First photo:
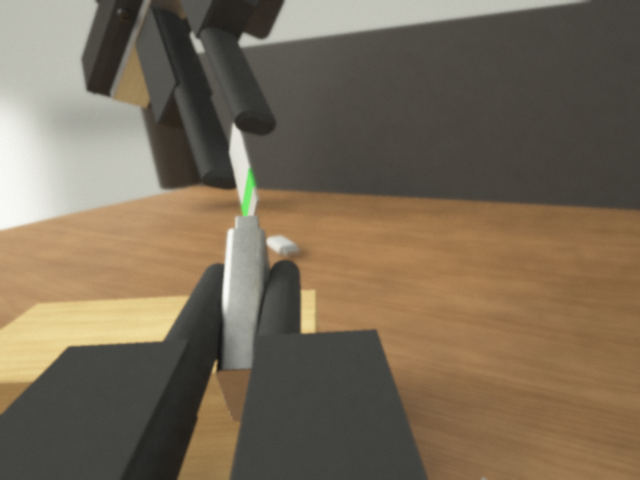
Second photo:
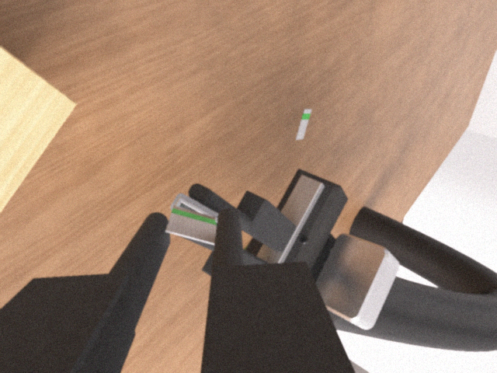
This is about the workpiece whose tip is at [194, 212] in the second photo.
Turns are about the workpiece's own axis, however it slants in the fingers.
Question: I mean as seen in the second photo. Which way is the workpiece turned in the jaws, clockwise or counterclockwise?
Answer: clockwise
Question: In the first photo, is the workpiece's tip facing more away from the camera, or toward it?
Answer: toward
